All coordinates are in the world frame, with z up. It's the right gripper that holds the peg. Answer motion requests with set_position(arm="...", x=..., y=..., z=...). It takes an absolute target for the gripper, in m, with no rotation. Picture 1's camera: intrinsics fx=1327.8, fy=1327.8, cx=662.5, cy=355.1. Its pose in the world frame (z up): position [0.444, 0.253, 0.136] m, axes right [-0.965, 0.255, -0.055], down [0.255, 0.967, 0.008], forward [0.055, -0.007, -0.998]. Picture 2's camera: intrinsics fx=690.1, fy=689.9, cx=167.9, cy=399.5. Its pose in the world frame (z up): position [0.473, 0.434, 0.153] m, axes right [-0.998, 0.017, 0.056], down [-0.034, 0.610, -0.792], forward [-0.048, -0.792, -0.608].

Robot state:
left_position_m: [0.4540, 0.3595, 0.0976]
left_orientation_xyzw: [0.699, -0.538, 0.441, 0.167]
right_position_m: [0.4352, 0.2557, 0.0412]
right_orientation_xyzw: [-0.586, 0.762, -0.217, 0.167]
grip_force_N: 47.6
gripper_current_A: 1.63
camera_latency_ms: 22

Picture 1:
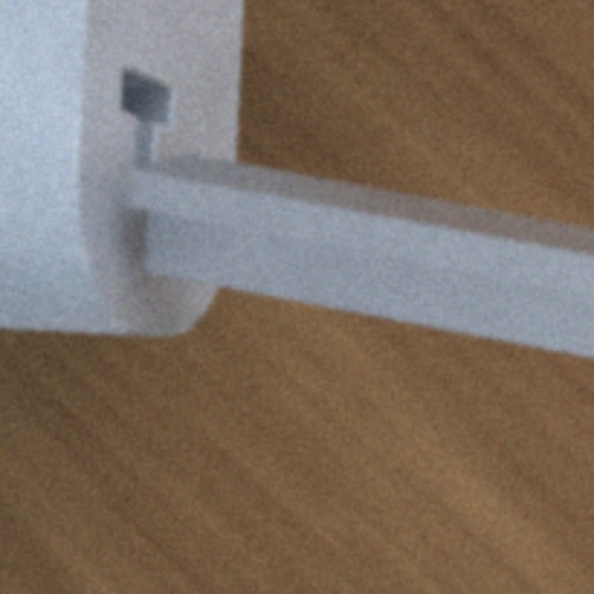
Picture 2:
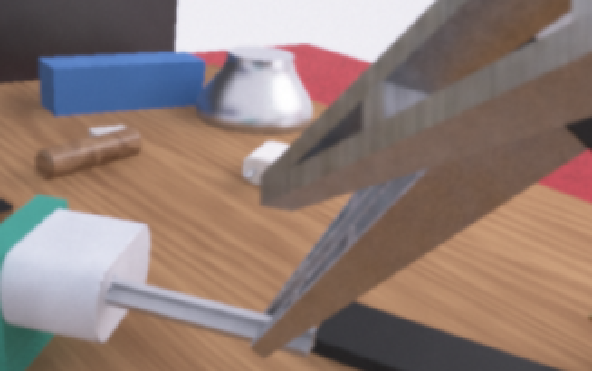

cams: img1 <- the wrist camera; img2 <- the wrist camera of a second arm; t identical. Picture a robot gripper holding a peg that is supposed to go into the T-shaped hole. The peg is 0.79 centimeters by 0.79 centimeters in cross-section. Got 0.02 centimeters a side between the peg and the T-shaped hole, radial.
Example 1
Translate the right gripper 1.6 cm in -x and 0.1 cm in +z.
set_position(arm="right", x=0.4192, y=0.2557, z=0.0422)
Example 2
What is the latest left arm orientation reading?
[0.699, -0.538, 0.441, 0.167]
